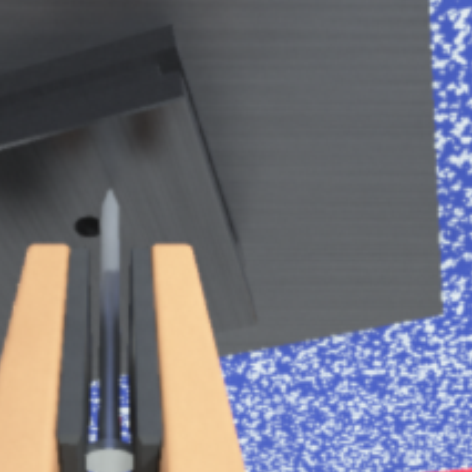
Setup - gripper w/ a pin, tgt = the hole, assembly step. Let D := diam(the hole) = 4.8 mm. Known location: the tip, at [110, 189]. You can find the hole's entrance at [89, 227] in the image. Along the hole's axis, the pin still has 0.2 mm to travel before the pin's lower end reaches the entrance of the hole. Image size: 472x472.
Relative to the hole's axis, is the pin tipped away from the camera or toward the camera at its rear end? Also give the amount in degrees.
0°
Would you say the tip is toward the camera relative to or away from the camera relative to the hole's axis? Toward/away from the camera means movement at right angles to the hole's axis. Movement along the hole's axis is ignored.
toward
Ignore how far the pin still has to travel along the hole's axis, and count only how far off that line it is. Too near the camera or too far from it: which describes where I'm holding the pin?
Too near the camera.
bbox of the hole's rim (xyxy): [74, 216, 104, 237]
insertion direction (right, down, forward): [0.00, -0.60, 0.80]
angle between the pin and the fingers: 2°
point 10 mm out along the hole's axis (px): [87, 277]
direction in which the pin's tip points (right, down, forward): [0.00, -0.60, 0.80]
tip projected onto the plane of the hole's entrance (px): [110, 189]
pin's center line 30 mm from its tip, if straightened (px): [109, 374]
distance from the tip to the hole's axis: 8.6 mm
